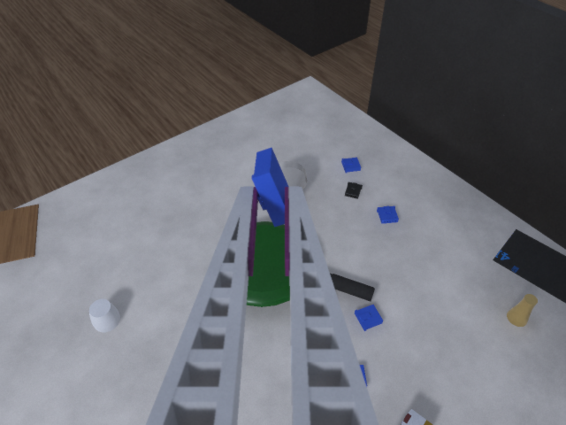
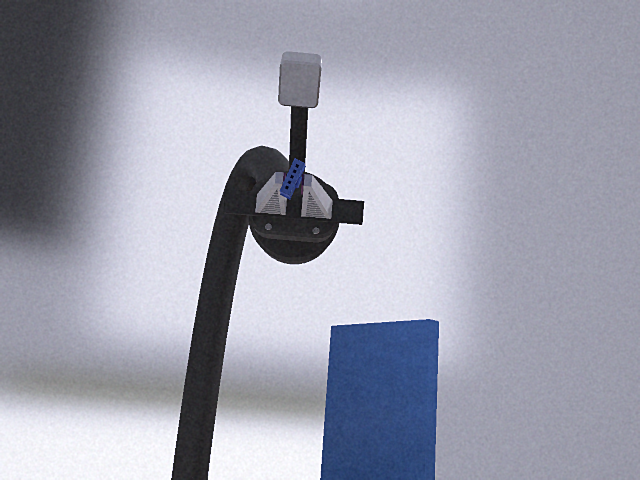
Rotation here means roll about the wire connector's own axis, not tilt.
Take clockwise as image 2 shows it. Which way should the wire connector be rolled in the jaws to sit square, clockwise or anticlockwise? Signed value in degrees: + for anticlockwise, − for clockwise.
21

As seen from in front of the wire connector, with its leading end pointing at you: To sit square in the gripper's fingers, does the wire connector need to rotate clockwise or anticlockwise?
Anticlockwise
